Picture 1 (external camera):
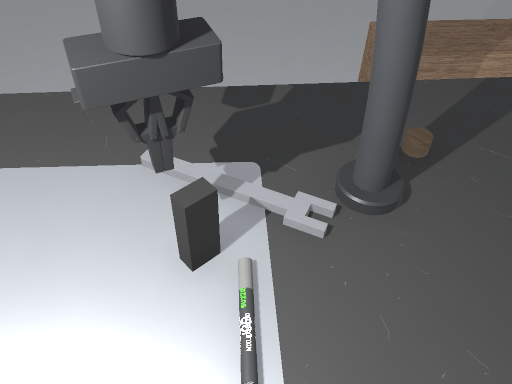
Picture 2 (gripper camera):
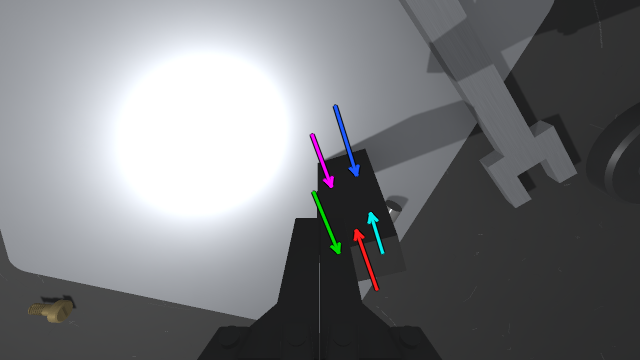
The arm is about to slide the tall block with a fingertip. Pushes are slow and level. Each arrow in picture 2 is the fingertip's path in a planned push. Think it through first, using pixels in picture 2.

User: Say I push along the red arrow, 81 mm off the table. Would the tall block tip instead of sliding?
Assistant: Center of mass: (351, 204)
Path: (376, 289) to (356, 230)
The push is 81 mm up, and the edge of the base is 12 mm past the center of mass.
Tipping takes table friction over about 0.1, and most tables have more.
Answer: Yes.
